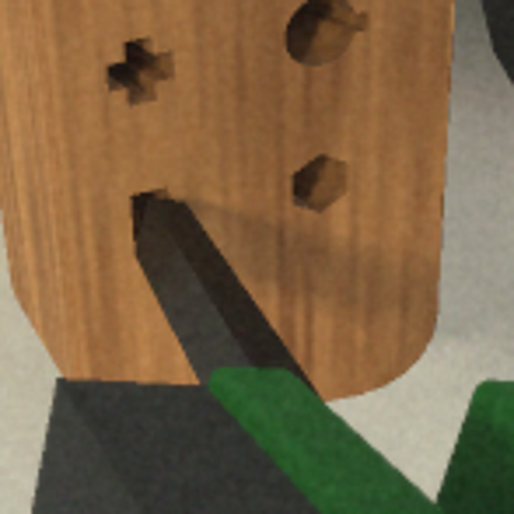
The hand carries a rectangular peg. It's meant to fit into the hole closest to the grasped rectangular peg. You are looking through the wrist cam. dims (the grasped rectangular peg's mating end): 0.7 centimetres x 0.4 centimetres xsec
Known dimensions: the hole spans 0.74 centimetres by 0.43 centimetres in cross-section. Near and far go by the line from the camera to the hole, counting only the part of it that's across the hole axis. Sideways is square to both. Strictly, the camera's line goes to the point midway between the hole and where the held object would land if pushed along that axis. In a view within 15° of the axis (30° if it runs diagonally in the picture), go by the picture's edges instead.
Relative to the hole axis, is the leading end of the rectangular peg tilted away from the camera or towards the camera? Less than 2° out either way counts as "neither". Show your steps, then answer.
If it were straight, the rectangular peg would be seen about 33° from end-on
It's seen about 27° from end-on
Its tail end leans 33 - 27 = 6° towards the camera, so its leading end points away from the camera
So: away
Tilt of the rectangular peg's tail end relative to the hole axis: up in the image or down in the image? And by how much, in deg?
7° down
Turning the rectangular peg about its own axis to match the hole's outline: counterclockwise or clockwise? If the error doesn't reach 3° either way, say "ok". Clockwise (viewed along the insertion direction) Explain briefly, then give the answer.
Across its leading end, its midline runs from (144, 224) to (171, 228)
Matched to the hole, that would run from (144, 228) to (172, 224)
So it's rolled about 17° clockwise
So: counterclockwise
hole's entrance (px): (151, 220)
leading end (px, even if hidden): (158, 226)
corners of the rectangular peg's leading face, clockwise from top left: (150, 200), (178, 203), (165, 252), (138, 249)
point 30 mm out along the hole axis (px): (289, 355)
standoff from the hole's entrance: 1.7 mm
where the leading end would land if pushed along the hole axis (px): (152, 220)
